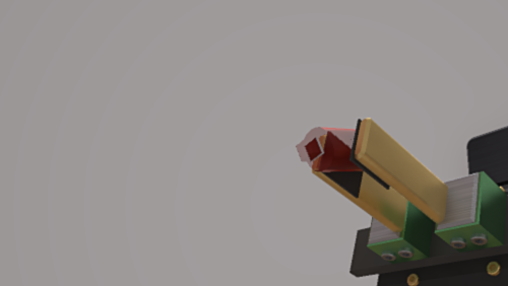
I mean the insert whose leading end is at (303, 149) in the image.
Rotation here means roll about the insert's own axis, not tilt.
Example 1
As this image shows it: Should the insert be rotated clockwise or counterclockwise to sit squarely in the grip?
clockwise
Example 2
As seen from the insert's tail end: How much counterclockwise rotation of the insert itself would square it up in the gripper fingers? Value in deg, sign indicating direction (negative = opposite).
14
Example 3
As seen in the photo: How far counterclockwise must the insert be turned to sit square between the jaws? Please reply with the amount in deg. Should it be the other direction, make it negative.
-14
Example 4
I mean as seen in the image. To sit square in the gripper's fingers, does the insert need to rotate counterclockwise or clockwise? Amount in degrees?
clockwise, 14°
